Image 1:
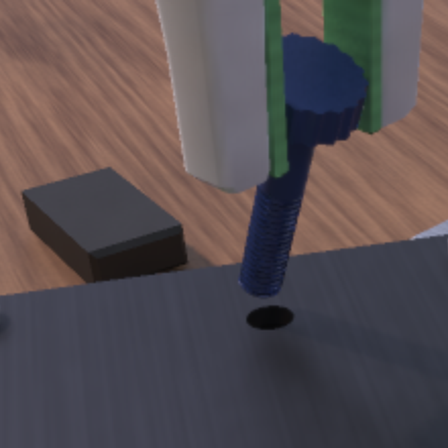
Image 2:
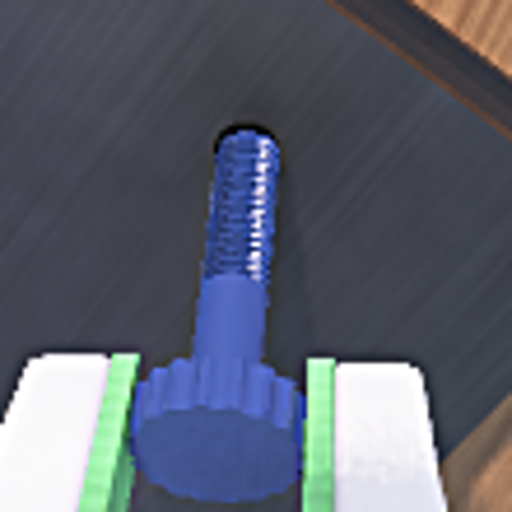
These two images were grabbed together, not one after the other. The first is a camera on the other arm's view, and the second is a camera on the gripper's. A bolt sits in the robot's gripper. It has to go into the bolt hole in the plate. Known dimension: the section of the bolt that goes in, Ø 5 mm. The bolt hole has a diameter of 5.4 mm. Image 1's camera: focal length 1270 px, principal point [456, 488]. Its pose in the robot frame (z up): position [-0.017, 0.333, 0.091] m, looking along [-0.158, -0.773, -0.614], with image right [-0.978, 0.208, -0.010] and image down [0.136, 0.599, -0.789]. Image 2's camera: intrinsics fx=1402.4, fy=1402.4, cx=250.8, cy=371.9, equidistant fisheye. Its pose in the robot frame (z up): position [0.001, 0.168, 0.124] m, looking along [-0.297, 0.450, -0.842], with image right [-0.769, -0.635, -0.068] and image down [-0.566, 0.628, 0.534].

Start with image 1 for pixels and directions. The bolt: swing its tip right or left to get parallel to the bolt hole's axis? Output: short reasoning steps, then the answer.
Tip at [260, 283]
20 mm back along its center line: [291, 140]
If it were straight, that would be at [239, 108]
The difference has a component of 47.5 px right
At about 10.03 px/mm, that's 47.5 / 10.03 = 4.7 mm
Its rear end leans asin(4.7 / 20) = 14° that way, so its tip points left
Final answer: right
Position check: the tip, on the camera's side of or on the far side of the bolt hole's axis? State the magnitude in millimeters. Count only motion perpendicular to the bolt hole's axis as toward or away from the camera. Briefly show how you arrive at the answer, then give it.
Image 1: tip at [260, 283], bolt hole at [270, 317]
Image 2: tip at [248, 153], bolt hole at [246, 152]
Let g be the gap along the axis, d the offset away from image 1's camera, and s the offset to the right in image 1
s ≈ -0.7 mm
In image 1 it looks 3.9 mm out along the axis: 0.87 g + 0.5 d = 3.9
In image 2 it looks 0.0 mm out along the axis: 0.4 g - 0.78 d + 0.49 s = 0.0
Solving: g = 3.7 mm, d = 1.4 mm
Final answer: far side, 1.4 mm
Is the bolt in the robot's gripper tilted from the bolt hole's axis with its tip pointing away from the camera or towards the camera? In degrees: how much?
away, 17°
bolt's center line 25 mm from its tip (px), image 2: [220, 418]
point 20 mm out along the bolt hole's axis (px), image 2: [225, 268]
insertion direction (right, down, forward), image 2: [0.07, -0.53, 0.84]
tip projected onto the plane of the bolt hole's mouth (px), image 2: [252, 135]
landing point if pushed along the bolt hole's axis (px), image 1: [263, 311]
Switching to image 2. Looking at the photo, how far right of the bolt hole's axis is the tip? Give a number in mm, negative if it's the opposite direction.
0.2
